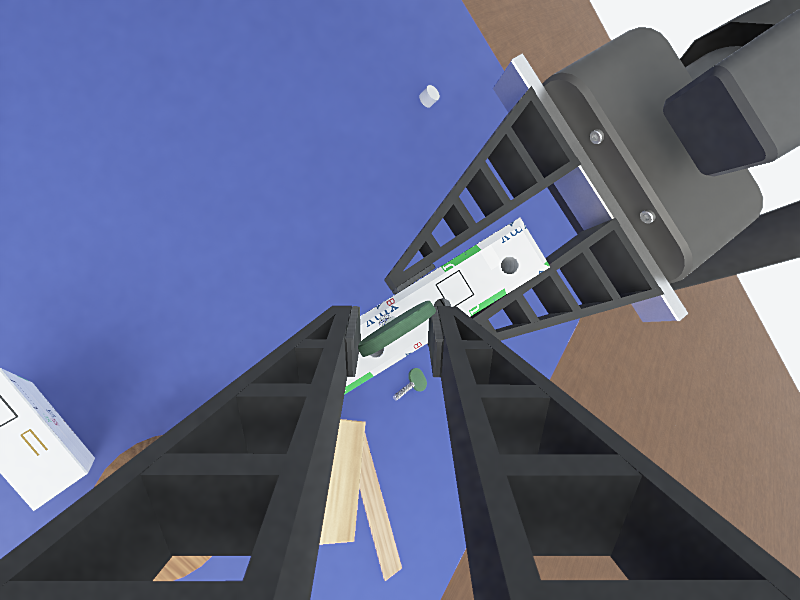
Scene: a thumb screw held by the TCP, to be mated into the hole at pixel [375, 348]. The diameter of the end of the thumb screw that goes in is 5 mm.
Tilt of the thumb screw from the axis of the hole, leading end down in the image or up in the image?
Down

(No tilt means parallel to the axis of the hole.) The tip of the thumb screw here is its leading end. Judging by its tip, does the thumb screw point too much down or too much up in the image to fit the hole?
down

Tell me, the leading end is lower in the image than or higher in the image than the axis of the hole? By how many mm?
9.0 mm higher

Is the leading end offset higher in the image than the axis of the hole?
Yes

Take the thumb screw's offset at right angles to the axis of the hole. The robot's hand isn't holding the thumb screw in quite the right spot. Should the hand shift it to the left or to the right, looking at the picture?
It should shift it to the left.

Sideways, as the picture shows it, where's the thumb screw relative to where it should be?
Too far right

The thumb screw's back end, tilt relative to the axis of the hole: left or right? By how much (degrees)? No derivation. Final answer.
6.3° right

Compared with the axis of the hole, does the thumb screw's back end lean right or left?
Right
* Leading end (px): (386, 322)
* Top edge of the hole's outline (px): (375, 339)
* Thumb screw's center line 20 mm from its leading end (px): (392, 325)
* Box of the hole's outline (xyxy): [366, 339, 384, 357]
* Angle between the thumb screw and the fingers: 26.7°

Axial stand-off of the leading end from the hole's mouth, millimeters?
Can't tell exactly when looking along the axis: probably 1 to 15 mm. A side view would help.
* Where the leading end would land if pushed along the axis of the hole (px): (386, 321)
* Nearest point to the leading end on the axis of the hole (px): (374, 350)
